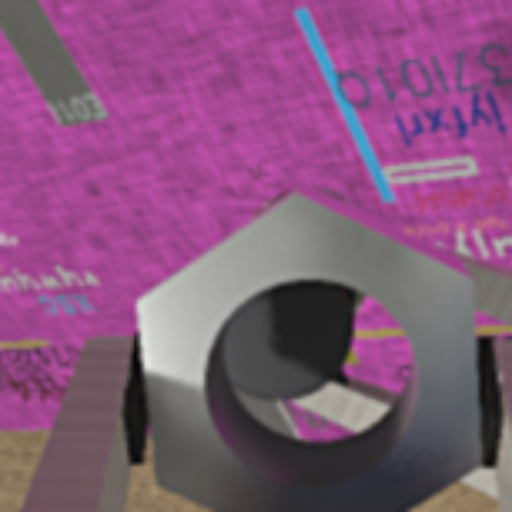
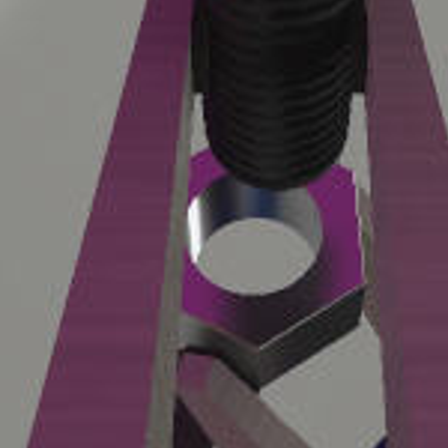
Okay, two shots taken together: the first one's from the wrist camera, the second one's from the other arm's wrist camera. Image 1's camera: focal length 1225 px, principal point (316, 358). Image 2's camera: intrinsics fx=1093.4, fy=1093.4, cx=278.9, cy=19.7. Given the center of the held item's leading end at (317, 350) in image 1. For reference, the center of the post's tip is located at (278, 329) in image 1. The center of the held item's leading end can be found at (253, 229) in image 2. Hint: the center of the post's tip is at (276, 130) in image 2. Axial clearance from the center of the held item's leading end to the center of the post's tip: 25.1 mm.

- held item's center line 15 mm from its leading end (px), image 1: (312, 374)
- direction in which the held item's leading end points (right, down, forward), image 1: [0.04, -0.20, 0.98]
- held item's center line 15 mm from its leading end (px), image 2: (255, 264)
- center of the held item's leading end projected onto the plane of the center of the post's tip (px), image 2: (252, 160)
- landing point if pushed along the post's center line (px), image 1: (322, 320)
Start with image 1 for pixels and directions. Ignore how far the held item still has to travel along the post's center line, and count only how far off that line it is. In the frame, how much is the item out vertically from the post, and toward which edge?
1 mm, toward the top edge
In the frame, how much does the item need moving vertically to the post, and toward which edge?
1 mm, toward the bottom edge
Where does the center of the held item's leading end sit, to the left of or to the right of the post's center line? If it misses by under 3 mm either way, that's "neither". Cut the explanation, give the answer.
right
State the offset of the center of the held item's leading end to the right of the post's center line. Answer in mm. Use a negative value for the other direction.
7
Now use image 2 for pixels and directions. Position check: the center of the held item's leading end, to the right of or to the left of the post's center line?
left
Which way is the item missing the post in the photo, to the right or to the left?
It's missing it to the left.
